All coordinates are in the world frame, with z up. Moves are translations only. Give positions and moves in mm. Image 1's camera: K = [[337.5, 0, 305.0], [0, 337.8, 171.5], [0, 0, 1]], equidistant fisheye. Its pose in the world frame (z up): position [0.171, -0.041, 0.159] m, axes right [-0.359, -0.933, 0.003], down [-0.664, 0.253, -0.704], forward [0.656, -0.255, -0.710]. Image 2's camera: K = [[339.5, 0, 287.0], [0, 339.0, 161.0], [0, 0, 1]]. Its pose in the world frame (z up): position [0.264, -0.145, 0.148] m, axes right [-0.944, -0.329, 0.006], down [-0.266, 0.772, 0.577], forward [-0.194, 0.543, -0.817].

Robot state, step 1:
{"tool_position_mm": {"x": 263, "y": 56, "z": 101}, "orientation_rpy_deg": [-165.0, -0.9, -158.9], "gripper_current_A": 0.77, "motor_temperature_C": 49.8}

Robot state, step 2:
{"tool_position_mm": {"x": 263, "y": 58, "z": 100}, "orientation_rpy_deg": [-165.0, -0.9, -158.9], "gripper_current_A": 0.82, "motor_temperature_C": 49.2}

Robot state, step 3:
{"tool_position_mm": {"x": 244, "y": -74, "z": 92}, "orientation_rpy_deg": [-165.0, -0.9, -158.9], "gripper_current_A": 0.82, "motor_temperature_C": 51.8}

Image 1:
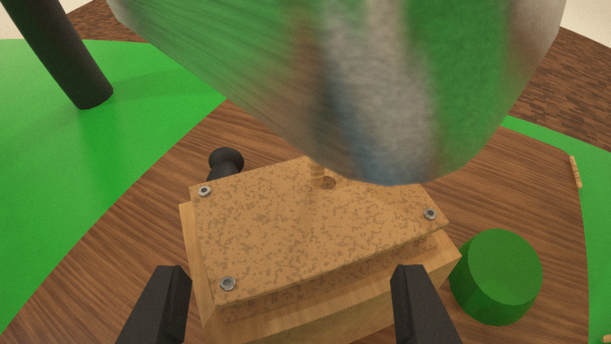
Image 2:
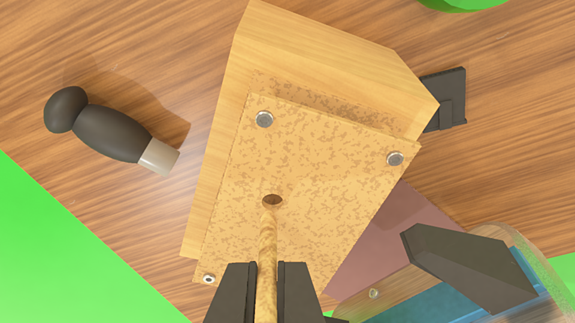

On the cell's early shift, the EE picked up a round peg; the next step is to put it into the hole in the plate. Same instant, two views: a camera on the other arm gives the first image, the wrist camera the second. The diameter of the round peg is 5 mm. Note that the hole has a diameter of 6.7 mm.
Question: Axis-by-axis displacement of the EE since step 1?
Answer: {"x": -19, "y": -130, "z": -9}

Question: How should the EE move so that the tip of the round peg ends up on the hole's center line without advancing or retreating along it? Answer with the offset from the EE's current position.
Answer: {"x": 0, "y": -5, "z": 0}
